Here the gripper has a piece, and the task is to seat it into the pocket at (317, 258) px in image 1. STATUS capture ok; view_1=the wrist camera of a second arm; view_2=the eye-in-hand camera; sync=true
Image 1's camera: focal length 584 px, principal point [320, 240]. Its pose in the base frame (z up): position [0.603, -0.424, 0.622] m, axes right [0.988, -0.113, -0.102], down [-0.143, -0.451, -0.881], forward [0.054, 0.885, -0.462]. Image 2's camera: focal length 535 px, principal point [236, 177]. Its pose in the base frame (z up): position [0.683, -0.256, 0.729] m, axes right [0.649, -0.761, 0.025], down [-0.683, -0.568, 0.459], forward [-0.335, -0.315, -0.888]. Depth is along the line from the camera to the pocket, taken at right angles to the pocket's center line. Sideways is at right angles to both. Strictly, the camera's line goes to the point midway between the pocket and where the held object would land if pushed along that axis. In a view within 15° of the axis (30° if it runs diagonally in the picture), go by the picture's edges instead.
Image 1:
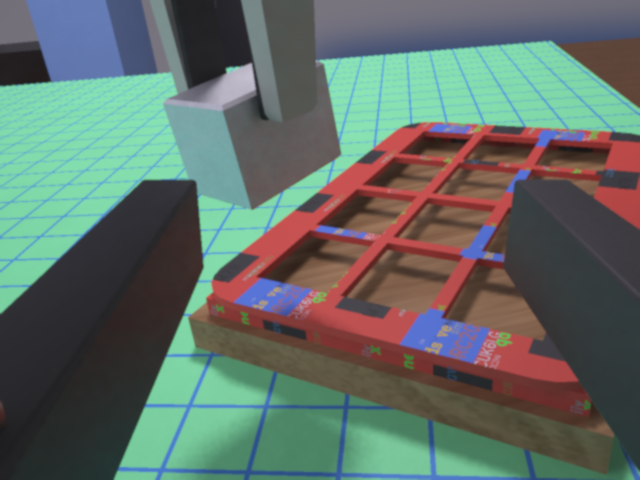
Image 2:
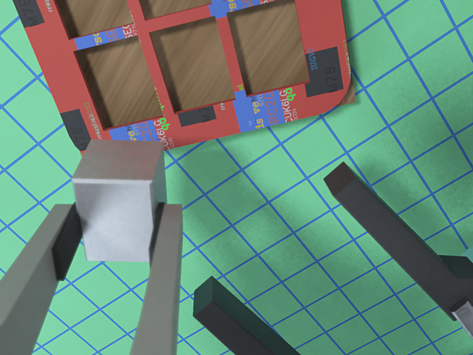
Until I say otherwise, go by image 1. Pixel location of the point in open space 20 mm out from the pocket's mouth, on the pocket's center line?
[310, 199]
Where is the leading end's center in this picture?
[268, 176]
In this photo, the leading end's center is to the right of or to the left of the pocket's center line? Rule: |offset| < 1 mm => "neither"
left
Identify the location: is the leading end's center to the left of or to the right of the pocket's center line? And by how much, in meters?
left, 0.0104 m
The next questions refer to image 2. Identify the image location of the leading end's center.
[132, 179]
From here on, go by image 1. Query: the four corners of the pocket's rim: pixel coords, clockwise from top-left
[255, 277], [309, 229], [375, 240], [327, 292]
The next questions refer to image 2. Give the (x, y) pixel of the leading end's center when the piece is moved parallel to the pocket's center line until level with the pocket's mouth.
[145, 136]
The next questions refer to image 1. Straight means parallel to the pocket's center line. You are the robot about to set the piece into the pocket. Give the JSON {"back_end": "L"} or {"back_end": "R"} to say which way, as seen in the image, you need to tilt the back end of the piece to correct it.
{"back_end": "R"}
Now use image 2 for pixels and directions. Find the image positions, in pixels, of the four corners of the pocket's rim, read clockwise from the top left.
[72, 51], [137, 35], [164, 116], [103, 131]
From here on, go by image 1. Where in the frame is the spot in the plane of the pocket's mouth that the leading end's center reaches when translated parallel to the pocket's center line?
[287, 297]
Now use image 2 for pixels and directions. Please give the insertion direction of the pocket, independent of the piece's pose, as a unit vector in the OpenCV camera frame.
[-0.03, -0.46, 0.89]
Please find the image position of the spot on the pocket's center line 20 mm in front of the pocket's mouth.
[110, 102]
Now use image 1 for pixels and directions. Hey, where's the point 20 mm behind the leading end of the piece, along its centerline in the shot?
[247, 98]
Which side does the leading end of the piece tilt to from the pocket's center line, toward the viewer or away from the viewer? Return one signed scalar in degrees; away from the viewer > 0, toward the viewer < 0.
2
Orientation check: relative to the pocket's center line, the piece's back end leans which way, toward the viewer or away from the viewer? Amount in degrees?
toward, 2°
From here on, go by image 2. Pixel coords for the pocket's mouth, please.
[119, 85]
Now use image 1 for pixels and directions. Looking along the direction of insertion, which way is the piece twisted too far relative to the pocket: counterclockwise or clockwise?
clockwise
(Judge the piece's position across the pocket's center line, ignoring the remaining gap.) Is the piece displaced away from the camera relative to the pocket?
No
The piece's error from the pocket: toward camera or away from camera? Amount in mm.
Toward camera, 20.0 mm.
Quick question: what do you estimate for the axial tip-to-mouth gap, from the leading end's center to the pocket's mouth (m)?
0.0365 m
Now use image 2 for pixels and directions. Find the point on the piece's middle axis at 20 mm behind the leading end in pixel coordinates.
[120, 215]
